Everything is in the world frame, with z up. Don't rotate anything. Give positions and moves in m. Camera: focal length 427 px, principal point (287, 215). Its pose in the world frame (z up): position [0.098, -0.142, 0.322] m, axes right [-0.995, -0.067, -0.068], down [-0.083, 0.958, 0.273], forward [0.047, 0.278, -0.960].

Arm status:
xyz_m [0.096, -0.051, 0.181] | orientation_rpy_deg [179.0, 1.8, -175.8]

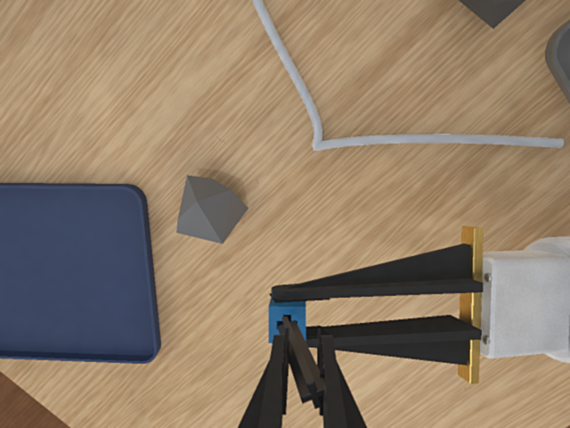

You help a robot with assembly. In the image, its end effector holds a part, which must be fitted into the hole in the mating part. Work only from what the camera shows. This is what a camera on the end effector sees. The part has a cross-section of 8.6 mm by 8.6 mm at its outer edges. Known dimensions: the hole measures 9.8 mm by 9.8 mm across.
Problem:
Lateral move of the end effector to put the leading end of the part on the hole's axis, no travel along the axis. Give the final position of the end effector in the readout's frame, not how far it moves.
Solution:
[0.096, -0.048, 0.182]

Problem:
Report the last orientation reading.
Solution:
[179.0, 1.8, -175.8]

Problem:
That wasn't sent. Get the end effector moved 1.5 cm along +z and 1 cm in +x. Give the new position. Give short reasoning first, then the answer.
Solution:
Now at [0.096, -0.051, 0.181]
Move by [0.010, 0.000, 0.015]
x: 0.096 + 0.010 = 0.106
y: -0.051 + 0.000 = -0.051
z: 0.181 + 0.015 = 0.196
Final answer: [0.106, -0.051, 0.196]
